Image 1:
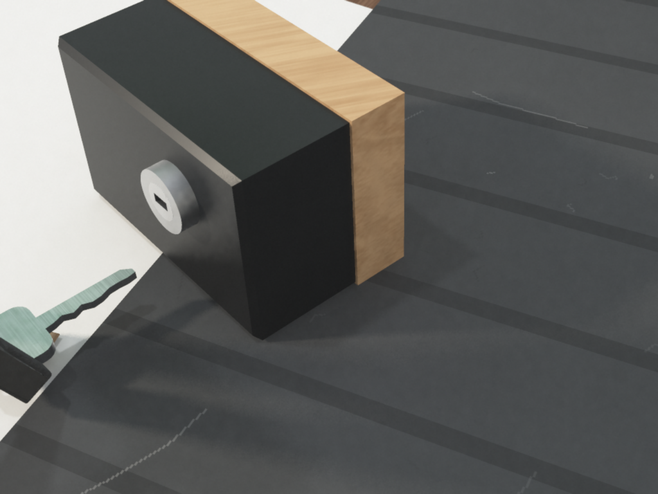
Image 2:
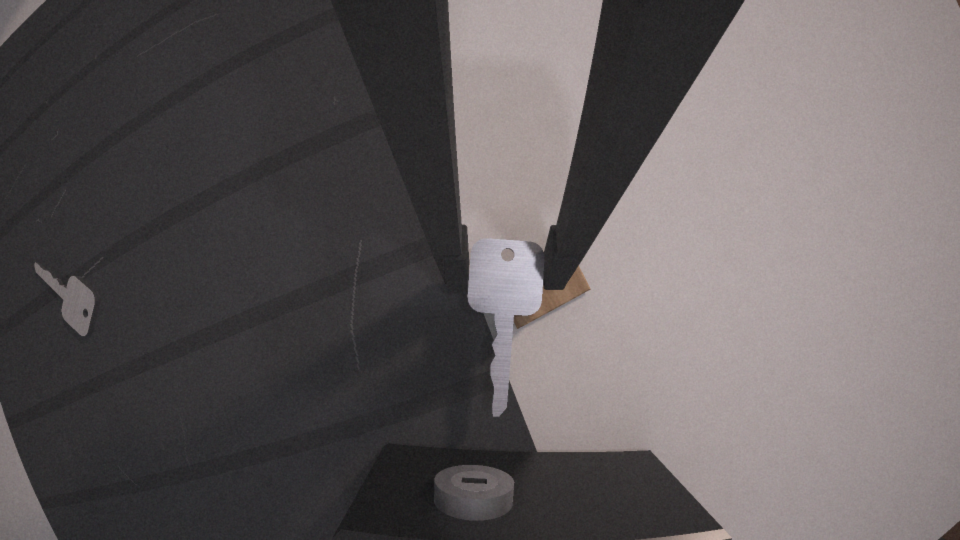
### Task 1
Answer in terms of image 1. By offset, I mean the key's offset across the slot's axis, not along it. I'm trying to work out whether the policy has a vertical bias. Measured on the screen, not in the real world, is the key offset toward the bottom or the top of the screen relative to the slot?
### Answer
Bottom
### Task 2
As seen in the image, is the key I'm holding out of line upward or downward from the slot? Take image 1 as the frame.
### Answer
downward
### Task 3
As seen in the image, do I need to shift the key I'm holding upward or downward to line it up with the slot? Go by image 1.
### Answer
upward
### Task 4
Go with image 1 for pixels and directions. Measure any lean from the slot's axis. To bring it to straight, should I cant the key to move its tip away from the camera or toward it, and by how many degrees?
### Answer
Tip away from the camera, 2°
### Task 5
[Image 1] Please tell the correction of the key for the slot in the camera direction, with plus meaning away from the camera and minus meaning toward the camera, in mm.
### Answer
-21.7 mm
